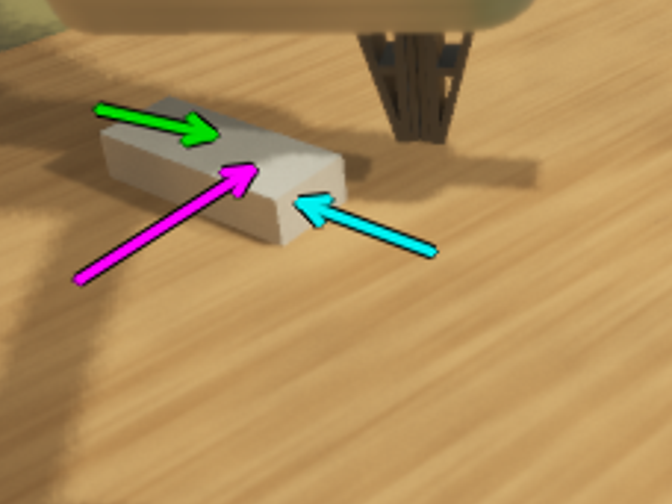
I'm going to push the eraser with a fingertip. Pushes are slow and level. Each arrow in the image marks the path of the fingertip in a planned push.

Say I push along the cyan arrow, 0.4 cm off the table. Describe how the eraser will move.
It slides along with almost no turn.
